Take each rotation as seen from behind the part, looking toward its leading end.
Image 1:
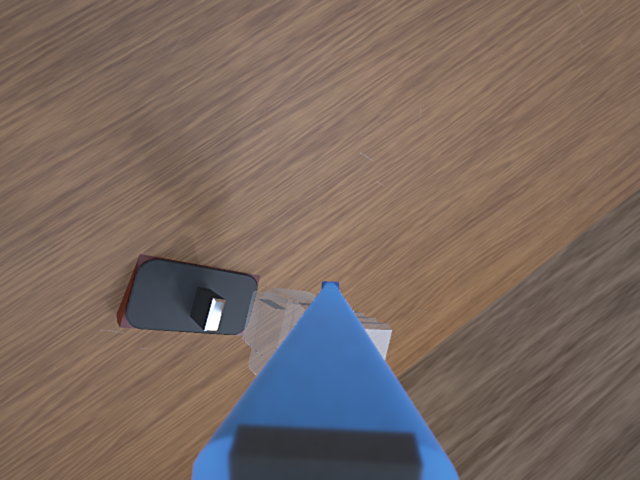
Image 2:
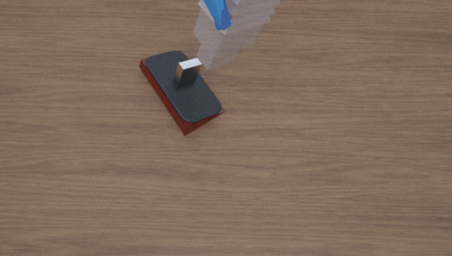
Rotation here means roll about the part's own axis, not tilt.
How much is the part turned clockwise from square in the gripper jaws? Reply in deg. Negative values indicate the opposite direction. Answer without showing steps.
18

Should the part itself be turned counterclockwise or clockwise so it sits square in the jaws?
counterclockwise

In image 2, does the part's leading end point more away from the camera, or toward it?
away
